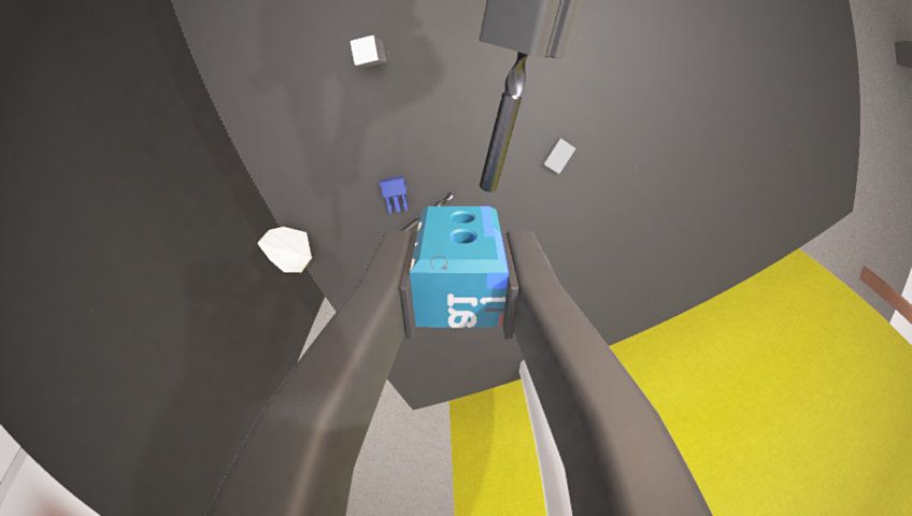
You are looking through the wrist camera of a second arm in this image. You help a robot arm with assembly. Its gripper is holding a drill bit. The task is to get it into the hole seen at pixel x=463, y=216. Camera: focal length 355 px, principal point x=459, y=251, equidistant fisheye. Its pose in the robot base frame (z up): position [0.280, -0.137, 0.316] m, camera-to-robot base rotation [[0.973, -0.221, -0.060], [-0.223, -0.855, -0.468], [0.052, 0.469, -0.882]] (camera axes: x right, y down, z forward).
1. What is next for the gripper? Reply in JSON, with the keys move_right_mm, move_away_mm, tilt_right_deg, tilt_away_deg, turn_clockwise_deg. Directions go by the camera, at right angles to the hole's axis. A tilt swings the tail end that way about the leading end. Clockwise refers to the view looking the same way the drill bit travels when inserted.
{"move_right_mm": -7.5, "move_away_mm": -19.9, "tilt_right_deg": -11, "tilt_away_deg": 4, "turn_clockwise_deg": 0}
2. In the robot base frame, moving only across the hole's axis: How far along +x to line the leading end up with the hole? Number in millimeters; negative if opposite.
-9.7
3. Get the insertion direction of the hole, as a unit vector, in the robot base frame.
[-0.22, -0.97, -0.10]
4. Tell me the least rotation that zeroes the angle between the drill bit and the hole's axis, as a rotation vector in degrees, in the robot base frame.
[-5, 0, 11]
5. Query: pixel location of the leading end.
x=487, y=188
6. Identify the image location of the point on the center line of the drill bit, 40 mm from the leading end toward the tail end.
x=517, y=74
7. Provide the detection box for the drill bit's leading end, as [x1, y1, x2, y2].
[480, 185, 494, 192]
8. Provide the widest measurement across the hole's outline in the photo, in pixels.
22 px
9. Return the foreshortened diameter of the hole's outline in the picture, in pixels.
10 px
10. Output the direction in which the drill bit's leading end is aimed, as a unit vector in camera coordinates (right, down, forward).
[-0.19, 0.77, 0.61]
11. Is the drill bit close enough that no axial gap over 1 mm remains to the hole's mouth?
Yes
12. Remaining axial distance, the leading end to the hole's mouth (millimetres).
0.6 mm
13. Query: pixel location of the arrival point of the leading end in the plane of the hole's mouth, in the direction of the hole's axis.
x=487, y=190
